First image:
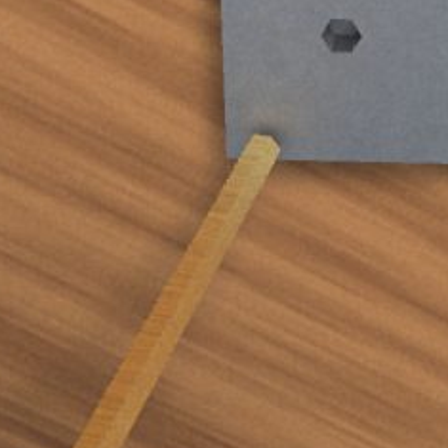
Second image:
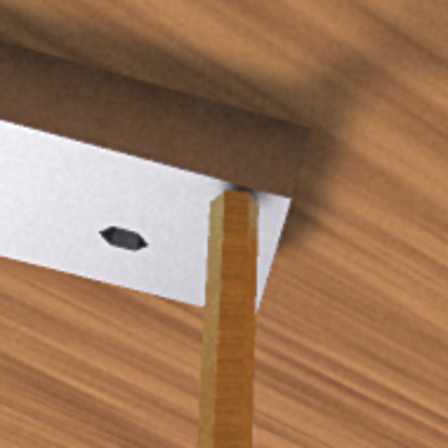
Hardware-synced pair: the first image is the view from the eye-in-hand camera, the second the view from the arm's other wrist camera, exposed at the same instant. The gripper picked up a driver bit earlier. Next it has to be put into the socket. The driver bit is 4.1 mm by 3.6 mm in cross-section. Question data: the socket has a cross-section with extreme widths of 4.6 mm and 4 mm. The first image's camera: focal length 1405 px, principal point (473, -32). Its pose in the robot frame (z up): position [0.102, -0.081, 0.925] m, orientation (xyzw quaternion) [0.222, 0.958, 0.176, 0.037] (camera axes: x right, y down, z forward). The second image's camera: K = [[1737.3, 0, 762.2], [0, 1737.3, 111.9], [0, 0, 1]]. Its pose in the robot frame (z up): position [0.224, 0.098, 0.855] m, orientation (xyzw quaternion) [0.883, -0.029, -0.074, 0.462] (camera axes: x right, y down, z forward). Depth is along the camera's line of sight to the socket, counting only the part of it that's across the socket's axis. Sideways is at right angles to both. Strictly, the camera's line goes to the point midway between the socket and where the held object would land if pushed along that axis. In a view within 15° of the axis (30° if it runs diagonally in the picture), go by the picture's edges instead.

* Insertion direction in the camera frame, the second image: [0.10, -0.82, 0.56]
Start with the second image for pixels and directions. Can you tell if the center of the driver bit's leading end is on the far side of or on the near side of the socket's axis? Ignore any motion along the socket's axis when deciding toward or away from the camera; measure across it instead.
Near side
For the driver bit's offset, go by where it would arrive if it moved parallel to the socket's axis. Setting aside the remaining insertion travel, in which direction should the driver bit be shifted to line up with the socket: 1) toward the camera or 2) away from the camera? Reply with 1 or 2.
2
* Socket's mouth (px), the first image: (341, 35)
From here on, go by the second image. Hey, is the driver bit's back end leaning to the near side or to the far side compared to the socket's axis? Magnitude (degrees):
Near side, 11°
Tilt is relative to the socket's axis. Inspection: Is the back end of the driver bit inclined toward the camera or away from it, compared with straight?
The back end is inclined 11° toward the camera.
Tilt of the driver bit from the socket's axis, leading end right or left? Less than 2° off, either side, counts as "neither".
Left
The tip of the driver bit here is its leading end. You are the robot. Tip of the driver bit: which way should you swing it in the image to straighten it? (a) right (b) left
a
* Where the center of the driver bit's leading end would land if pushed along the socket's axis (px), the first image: (265, 143)
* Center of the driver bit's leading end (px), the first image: (264, 146)
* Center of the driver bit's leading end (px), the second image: (234, 201)
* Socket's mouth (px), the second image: (123, 238)
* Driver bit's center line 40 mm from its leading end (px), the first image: (115, 414)
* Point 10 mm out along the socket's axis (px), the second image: (88, 336)
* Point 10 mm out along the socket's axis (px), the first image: (333, 74)
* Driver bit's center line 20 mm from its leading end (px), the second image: (226, 401)
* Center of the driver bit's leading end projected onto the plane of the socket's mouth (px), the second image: (236, 195)
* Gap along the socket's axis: 0.6 mm
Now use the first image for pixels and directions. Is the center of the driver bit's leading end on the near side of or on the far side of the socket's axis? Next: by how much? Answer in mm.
Far side, 15.4 mm
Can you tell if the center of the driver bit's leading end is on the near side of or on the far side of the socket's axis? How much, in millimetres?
Far side, 15.4 mm
